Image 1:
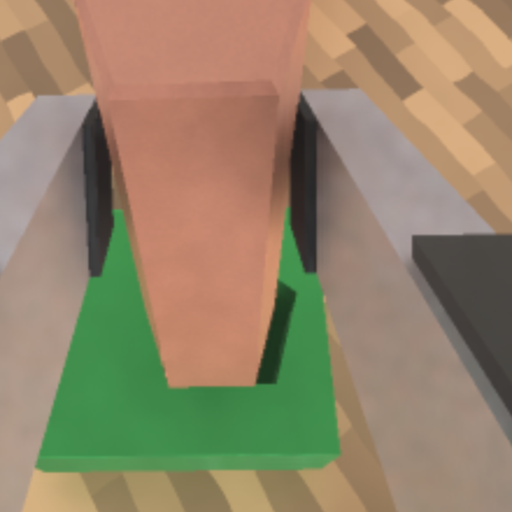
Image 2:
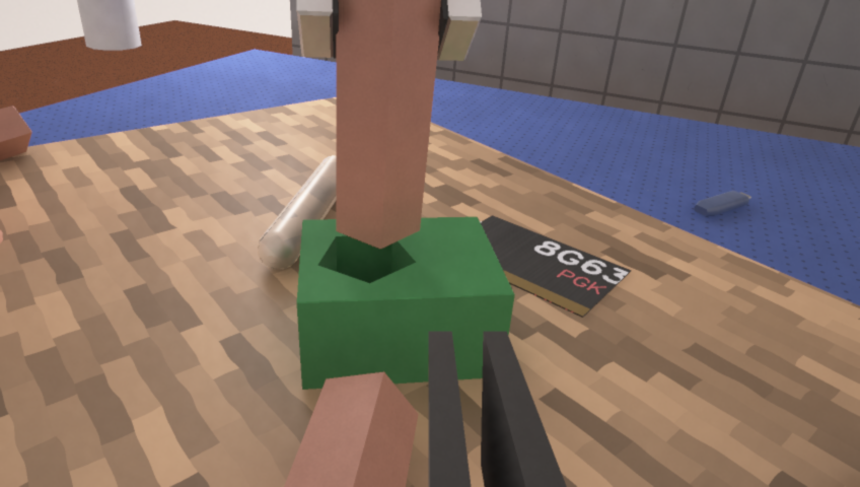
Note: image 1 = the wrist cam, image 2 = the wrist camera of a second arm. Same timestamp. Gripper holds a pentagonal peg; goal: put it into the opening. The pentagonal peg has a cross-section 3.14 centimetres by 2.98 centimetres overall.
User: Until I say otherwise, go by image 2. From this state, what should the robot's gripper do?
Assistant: Tilt the pentagonal peg's tail end 6° away from the camera, pivoting on its tip. Shift the pentagonal peg 4 mm left and 5 mm toward the camera. Then guide it straight in.
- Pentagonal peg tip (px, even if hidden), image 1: x=210, y=328
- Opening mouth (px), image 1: x=226, y=317
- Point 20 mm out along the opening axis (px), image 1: x=228, y=295
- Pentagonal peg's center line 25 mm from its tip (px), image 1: x=207, y=287
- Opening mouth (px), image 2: x=366, y=255
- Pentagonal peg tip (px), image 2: x=377, y=225
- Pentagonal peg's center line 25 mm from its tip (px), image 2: x=380, y=168
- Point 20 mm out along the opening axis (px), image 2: x=366, y=208
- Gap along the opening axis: 10 mm
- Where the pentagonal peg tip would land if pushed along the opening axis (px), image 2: x=377, y=248
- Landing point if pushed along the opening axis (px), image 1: x=210, y=338
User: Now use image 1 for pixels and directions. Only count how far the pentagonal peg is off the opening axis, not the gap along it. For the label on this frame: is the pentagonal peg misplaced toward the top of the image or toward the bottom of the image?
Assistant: Bottom
